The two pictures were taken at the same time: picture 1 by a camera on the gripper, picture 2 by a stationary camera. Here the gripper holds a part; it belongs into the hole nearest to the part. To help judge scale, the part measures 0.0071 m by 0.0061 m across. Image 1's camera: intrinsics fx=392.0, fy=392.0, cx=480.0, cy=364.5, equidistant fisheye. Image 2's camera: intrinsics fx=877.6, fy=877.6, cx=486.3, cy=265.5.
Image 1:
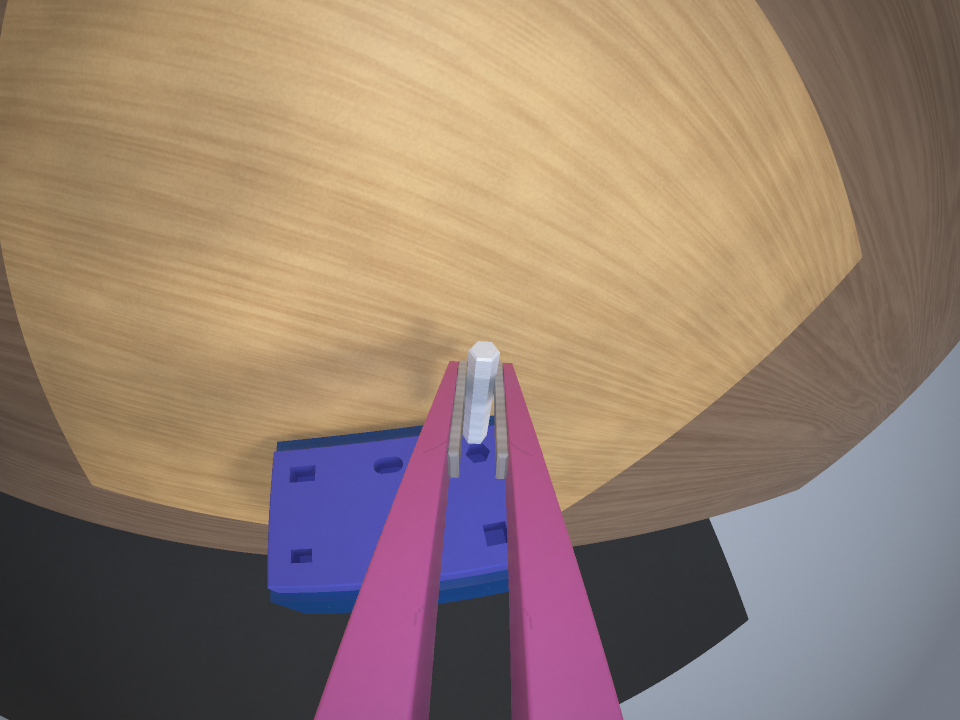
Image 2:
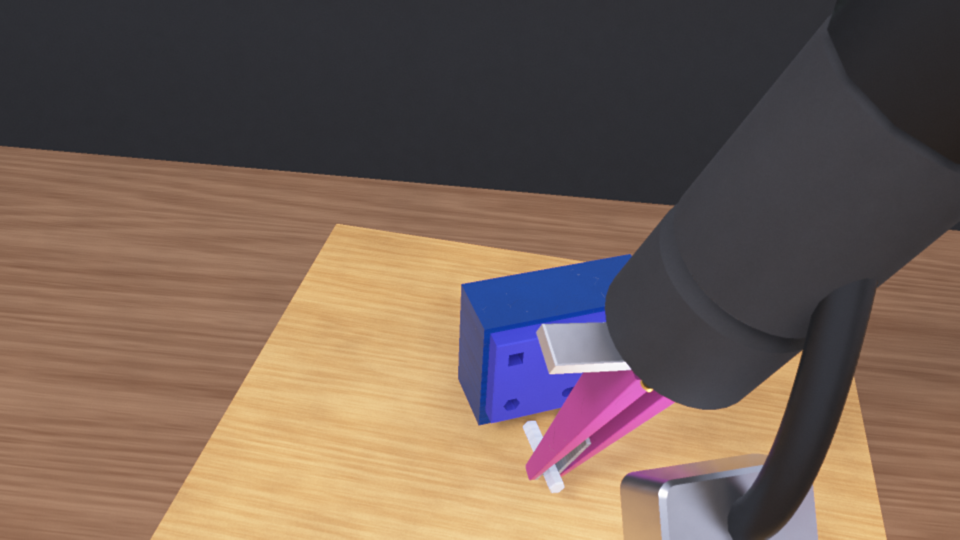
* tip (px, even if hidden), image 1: [474, 435]
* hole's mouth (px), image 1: [477, 452]
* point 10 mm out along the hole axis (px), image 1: [478, 437]
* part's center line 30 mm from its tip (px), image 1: [482, 366]
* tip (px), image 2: [529, 425]
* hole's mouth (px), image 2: [511, 404]
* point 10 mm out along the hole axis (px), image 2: [519, 420]
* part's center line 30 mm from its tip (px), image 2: [552, 478]
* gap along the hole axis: 17 mm
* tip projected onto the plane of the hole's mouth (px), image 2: [516, 399]
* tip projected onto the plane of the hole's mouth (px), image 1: [473, 461]
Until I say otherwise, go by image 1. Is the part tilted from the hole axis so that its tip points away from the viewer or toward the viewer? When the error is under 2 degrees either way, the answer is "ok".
ok
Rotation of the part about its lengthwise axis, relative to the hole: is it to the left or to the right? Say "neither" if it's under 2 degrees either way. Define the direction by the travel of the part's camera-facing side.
left
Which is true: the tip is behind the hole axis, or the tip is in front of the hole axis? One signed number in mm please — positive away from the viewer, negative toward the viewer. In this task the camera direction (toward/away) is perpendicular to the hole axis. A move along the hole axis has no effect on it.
-3
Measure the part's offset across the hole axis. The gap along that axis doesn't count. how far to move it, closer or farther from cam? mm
farther, 3 mm
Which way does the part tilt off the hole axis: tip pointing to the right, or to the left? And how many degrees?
left, 2 degrees
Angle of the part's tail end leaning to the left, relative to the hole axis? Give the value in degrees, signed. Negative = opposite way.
-2
